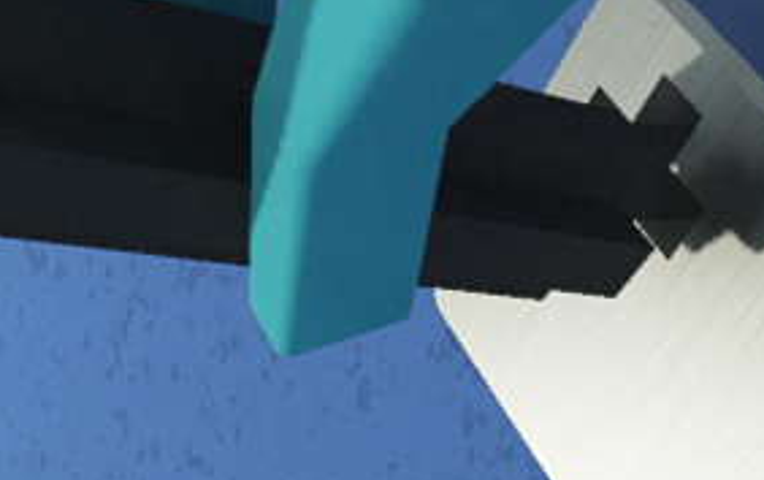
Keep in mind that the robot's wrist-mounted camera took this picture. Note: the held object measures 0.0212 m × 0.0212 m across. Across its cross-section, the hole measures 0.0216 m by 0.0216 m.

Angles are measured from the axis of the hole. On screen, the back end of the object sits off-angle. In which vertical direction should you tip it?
Down
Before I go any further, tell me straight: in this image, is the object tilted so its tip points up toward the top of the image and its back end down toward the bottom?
No
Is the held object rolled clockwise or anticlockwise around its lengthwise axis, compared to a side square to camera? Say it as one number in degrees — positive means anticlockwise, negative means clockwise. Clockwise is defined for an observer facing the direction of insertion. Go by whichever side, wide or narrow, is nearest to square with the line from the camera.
-33
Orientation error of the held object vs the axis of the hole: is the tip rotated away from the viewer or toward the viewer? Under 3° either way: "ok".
Away
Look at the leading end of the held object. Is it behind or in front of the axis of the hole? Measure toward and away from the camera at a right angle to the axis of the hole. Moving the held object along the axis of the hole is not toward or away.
In front
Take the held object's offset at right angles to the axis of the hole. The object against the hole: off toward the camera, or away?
toward the camera
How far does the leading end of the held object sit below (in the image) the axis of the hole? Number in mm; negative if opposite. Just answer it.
4.3
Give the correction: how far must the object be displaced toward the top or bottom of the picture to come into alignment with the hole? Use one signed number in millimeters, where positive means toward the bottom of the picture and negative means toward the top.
-4.3 mm
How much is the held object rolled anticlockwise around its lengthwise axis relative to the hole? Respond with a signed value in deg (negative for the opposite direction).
1
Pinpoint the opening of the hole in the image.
(632, 171)
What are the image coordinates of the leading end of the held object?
(588, 209)
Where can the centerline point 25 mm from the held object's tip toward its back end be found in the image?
(425, 180)
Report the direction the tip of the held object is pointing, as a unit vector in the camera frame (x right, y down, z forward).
[0.79, 0.08, 0.61]
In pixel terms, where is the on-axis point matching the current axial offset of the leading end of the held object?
(581, 169)
